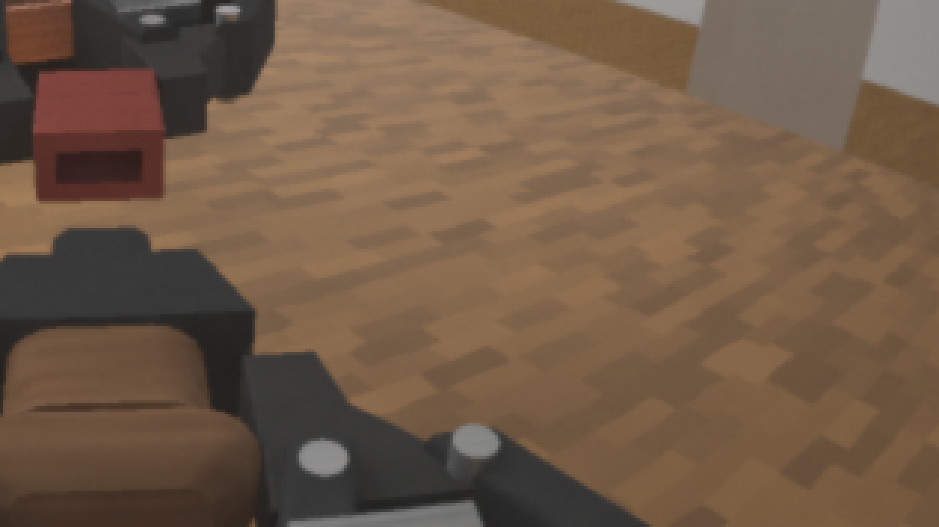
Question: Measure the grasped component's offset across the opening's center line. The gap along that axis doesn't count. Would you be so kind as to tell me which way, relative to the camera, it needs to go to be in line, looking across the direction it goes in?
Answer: Toward the camera
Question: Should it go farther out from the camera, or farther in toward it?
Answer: Farther in toward the camera, 3.0 mm.
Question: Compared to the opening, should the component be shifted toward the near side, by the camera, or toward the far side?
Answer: Toward the near side, 3.0 mm.
